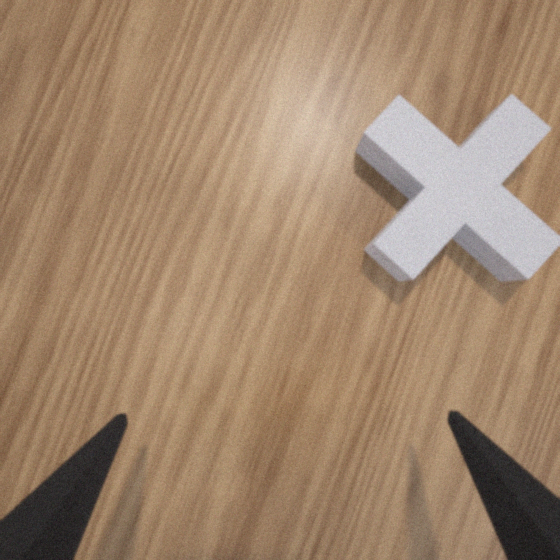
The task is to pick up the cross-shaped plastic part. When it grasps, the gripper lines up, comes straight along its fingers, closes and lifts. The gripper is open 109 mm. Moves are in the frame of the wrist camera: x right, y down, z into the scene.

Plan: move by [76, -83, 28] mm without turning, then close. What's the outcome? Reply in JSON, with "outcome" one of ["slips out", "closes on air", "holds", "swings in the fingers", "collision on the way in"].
{"outcome": "holds"}

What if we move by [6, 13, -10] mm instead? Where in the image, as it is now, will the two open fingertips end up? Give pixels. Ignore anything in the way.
[132, 470] and [479, 468]

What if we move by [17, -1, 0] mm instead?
[177, 415] and [499, 412]

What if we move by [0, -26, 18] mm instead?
[144, 335] and [427, 332]

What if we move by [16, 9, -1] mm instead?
[174, 443] and [497, 441]

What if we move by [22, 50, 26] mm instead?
[207, 517] and [475, 516]
